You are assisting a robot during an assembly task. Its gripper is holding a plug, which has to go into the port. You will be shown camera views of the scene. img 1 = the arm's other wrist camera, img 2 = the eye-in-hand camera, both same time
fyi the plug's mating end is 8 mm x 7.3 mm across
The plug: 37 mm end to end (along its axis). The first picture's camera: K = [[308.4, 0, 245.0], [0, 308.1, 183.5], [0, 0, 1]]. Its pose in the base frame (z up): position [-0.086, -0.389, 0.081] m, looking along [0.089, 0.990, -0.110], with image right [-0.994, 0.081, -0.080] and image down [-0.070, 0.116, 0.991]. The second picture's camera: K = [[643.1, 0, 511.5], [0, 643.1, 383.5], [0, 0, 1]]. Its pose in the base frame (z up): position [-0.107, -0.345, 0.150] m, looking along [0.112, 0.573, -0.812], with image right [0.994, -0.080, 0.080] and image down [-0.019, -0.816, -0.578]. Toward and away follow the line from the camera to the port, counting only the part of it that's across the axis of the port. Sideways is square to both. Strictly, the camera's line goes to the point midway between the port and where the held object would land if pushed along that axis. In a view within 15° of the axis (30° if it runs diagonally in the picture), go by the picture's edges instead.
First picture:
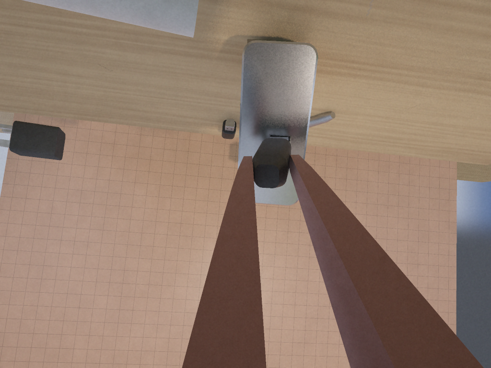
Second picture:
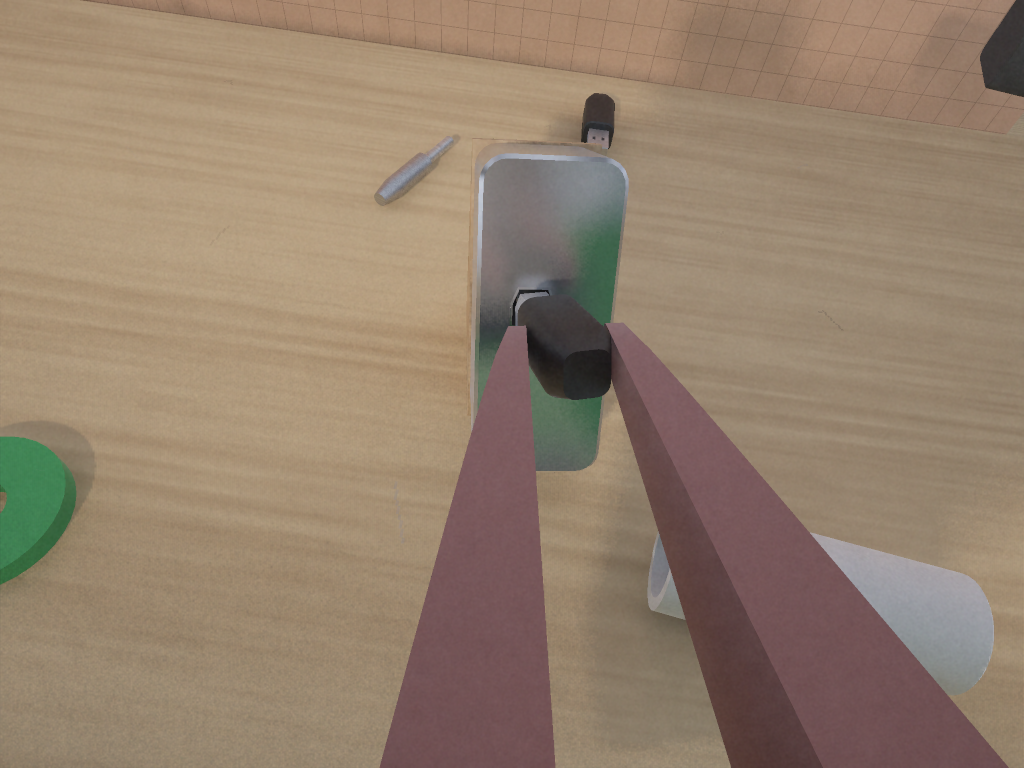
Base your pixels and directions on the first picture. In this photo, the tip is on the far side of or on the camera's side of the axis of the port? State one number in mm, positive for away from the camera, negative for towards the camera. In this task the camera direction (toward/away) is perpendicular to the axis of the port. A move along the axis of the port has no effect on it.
-0.1

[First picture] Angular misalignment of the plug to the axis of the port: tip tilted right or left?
Right

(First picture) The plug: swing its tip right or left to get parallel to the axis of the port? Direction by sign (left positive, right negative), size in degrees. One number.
+7.6

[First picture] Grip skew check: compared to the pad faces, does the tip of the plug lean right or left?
Right
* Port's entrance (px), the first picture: (279, 144)
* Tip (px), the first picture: (279, 144)
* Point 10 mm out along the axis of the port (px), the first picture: (279, 151)
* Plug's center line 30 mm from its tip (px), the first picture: (269, 168)
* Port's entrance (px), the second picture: (532, 307)
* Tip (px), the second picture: (533, 309)
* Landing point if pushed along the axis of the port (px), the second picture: (532, 308)
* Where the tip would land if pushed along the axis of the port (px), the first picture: (279, 144)
